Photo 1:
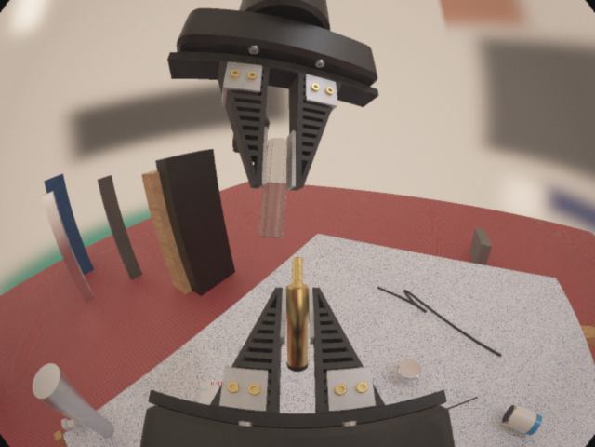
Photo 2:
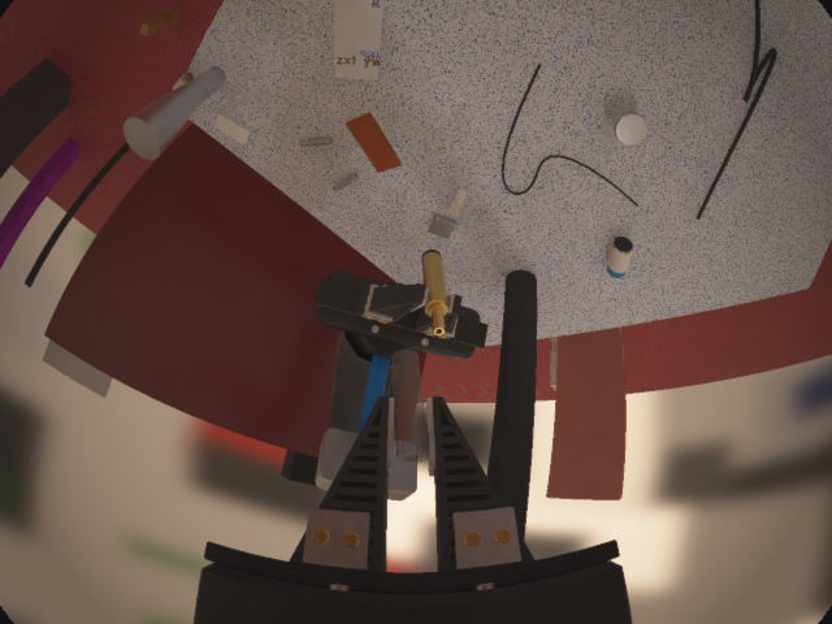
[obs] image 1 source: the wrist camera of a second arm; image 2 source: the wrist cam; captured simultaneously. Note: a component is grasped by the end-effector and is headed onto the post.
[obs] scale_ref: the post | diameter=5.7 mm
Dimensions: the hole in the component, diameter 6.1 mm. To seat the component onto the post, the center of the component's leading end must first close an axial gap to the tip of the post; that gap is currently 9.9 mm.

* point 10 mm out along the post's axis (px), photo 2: [440, 348]
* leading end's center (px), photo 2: [405, 357]
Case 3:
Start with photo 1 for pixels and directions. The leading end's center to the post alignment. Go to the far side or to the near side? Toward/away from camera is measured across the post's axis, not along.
far side
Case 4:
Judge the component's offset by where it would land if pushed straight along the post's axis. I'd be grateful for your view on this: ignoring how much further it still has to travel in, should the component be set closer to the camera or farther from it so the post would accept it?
farther
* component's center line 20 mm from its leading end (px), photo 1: [274, 192]
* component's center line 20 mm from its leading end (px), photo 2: [408, 397]
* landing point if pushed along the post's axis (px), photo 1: [271, 259]
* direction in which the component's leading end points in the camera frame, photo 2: [-0.08, -0.66, 0.75]
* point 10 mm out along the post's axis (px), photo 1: [297, 236]
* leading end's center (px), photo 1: [271, 237]
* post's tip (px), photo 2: [439, 331]
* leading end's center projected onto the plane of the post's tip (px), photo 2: [405, 340]
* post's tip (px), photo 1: [297, 257]
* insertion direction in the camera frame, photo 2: [-0.01, -0.64, 0.77]
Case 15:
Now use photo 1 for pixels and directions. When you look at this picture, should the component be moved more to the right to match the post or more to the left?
right
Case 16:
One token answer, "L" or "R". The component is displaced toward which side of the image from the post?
L
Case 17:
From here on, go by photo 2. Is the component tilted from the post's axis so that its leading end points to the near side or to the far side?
near side
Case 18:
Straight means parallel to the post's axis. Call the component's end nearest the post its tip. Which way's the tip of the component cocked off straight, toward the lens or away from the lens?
Toward
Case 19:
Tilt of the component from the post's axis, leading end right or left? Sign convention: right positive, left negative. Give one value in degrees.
-4
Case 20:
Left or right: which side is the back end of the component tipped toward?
Right
